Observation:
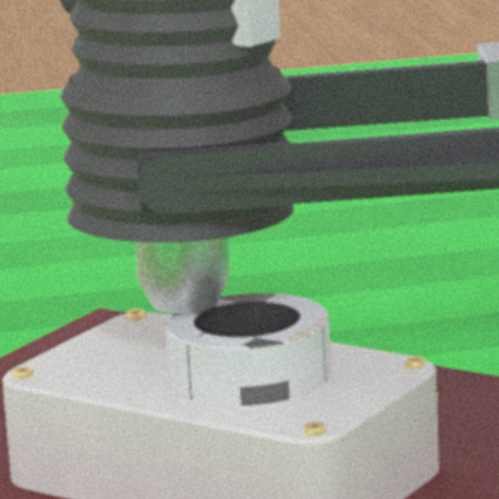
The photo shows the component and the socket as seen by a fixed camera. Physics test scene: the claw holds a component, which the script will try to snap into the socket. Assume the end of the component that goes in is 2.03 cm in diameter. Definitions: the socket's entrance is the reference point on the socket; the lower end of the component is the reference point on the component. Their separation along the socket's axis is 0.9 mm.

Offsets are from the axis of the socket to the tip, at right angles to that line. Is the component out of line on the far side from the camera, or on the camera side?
On the far side from the camera, 10 mm.
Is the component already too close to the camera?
No
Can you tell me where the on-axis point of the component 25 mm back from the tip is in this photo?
[180, 192]
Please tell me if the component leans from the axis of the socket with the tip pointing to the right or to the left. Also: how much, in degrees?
1° left
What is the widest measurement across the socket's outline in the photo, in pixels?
108
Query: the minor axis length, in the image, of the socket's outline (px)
36
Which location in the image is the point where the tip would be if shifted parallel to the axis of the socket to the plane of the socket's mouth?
[185, 307]
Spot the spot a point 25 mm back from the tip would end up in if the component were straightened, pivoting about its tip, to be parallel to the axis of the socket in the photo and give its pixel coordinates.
[178, 194]
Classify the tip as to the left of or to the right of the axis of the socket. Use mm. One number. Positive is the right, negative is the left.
-13
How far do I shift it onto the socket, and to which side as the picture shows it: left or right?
13 mm to the right
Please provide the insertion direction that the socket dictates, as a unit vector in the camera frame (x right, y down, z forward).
[0.02, 0.97, 0.26]
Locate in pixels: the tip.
[185, 303]
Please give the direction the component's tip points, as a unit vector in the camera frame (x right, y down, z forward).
[0.01, 0.97, 0.22]
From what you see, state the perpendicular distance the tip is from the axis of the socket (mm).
17
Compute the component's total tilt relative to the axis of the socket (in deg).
2
